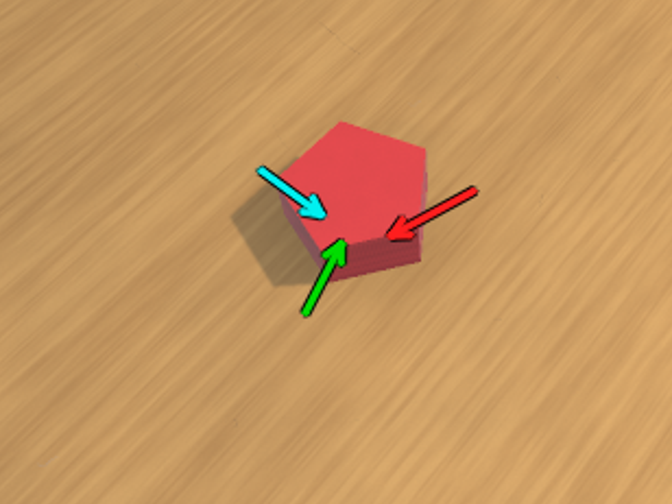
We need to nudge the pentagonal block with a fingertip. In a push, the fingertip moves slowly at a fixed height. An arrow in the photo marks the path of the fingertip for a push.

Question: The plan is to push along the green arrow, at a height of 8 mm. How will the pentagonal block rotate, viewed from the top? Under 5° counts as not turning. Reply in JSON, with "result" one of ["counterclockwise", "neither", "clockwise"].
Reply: {"result": "neither"}
